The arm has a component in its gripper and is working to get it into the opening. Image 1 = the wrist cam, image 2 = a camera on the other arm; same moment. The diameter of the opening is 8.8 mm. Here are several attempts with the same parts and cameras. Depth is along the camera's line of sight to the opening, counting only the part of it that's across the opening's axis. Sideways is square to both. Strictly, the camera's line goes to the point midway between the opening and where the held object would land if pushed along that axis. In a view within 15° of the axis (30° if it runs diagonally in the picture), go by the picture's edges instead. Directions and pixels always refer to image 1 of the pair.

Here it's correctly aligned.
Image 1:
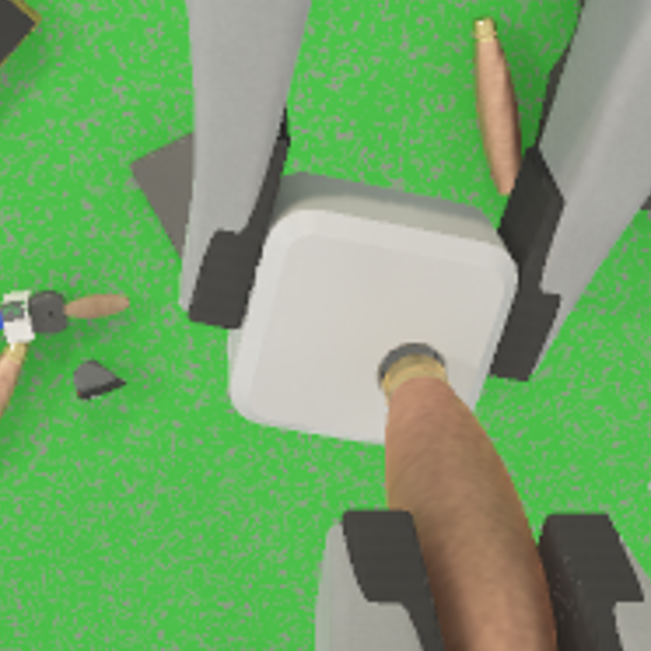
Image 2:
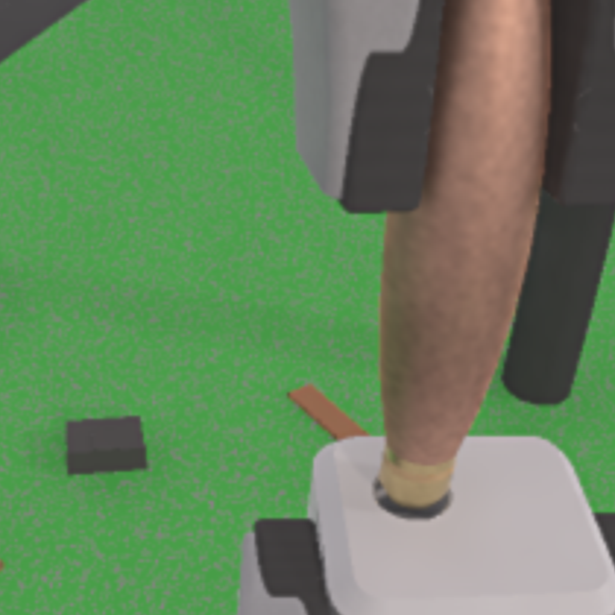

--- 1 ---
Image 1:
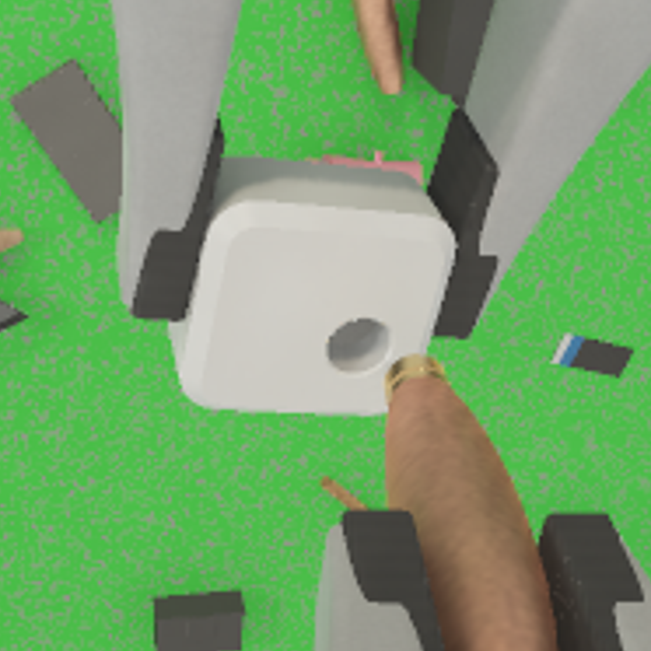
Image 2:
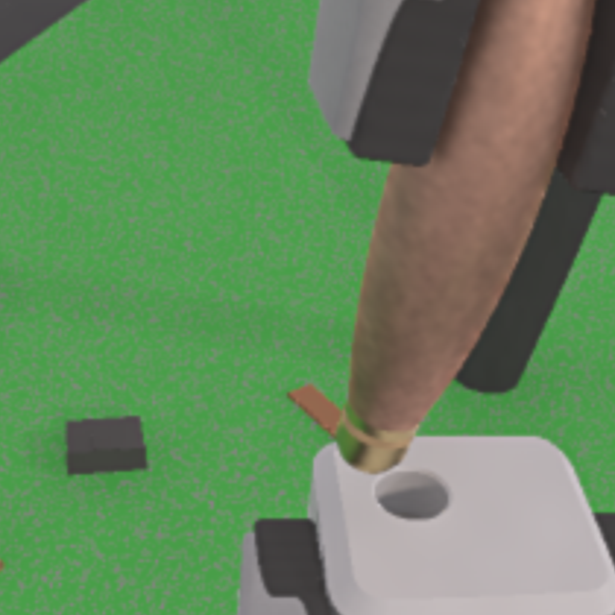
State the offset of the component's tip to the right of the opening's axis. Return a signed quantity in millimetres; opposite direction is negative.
5
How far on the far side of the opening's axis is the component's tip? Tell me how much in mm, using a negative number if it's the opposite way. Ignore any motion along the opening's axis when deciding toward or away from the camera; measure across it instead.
4
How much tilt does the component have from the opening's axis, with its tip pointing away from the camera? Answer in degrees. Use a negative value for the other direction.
9
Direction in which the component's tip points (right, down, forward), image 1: [0.06, -0.41, 0.91]

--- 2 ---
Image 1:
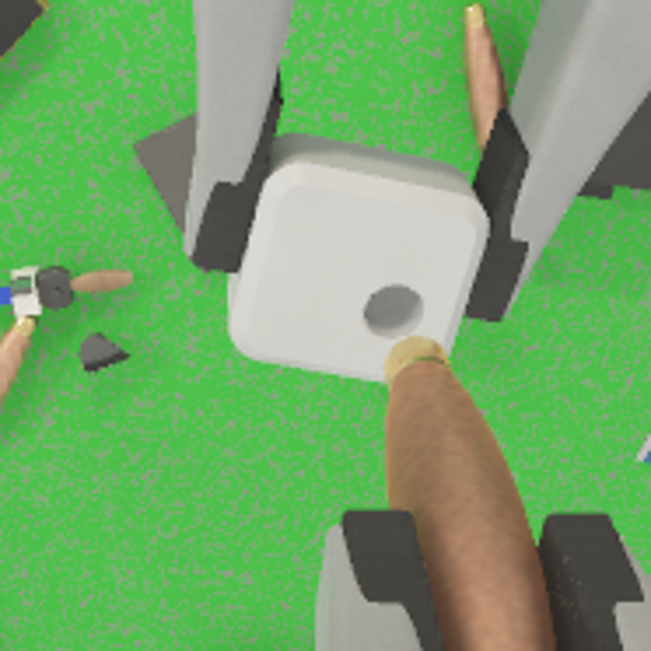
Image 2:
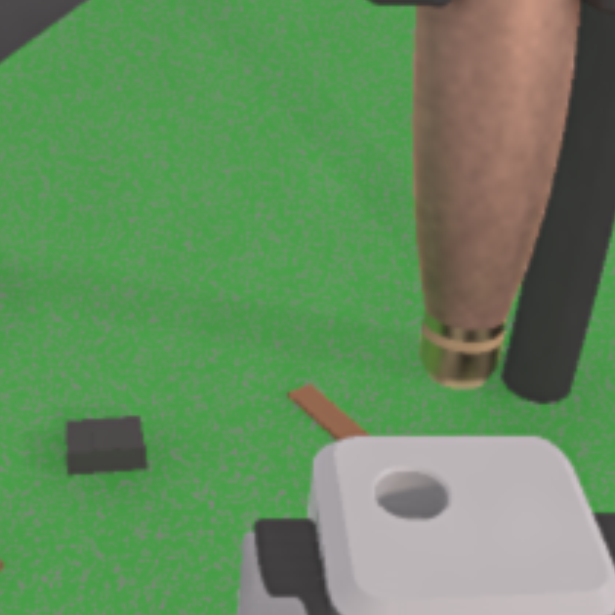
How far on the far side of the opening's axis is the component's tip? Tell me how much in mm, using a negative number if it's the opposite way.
-4
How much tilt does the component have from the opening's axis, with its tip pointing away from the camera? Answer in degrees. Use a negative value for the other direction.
-4
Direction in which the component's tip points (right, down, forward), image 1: [0.05, -0.47, 0.88]
